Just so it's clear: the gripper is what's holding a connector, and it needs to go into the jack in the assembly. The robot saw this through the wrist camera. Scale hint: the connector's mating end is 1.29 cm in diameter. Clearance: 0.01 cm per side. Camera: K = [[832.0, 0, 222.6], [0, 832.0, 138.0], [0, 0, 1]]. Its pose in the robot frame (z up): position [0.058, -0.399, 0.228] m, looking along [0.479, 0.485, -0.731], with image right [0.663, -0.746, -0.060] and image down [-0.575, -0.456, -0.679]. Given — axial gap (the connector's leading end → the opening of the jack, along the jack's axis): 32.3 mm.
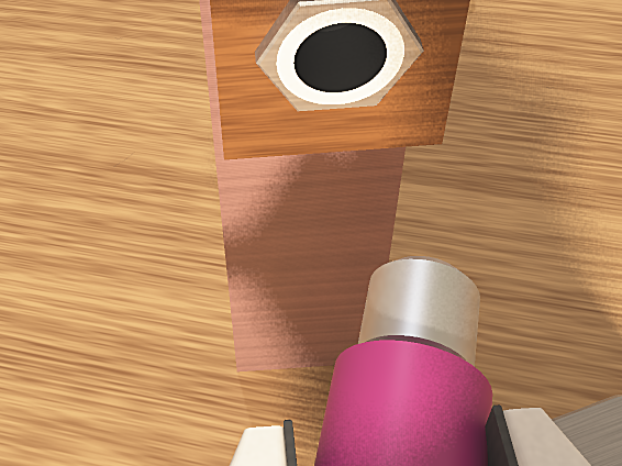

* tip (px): [425, 278]
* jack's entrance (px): [340, 58]
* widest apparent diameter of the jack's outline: 94 px
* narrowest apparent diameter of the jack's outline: 68 px
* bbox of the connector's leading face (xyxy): [388, 255, 464, 300]
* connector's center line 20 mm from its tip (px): [404, 434]
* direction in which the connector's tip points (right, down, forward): [0.27, -0.71, 0.65]
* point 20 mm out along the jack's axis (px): [362, 165]
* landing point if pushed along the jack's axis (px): [379, 94]
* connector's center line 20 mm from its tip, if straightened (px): [465, 439]
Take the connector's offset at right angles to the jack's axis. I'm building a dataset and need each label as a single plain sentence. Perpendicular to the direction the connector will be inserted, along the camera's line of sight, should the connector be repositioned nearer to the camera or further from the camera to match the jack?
It should be repositioned nearer to the camera.
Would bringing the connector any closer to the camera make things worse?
No
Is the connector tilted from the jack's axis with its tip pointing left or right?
right
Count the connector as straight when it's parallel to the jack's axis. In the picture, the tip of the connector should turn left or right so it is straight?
left
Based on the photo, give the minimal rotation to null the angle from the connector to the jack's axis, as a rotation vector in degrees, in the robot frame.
[0, 0, 18]
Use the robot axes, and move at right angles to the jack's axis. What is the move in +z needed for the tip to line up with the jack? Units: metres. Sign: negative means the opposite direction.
+0.0075
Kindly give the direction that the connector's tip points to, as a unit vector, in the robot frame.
[0.90, 0.44, -0.01]
